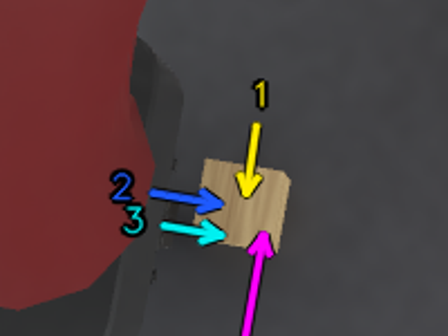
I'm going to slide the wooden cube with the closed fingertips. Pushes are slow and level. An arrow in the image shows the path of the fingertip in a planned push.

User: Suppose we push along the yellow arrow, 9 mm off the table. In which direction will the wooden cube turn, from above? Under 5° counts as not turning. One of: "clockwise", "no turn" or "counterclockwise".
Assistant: no turn
